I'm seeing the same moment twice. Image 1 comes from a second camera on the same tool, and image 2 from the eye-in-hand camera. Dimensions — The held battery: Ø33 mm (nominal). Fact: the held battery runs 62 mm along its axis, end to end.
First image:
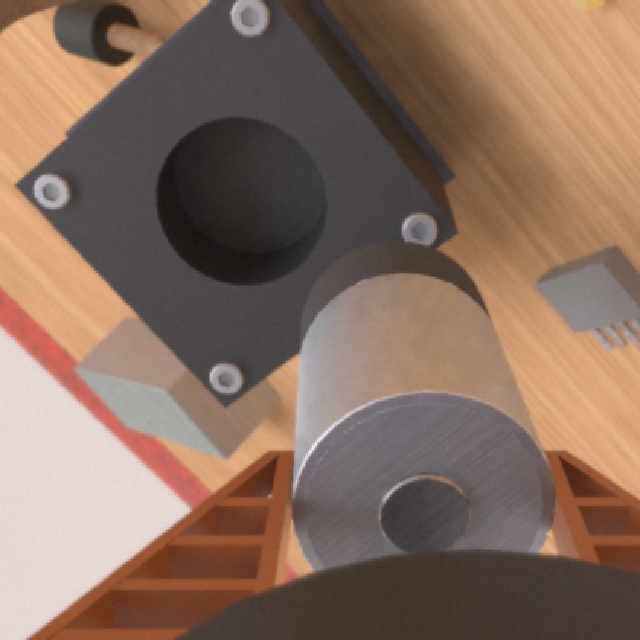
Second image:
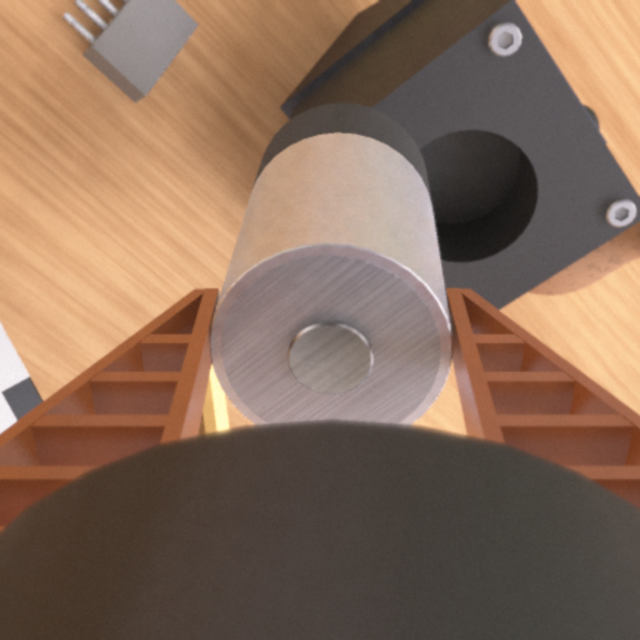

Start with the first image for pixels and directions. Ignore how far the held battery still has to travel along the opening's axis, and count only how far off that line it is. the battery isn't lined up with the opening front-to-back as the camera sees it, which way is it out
back, away from the camera
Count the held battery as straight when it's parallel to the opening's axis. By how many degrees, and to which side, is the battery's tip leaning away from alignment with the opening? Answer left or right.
2.2 degrees, left
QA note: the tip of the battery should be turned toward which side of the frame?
Right
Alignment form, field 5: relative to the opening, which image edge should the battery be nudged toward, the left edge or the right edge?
Left edge
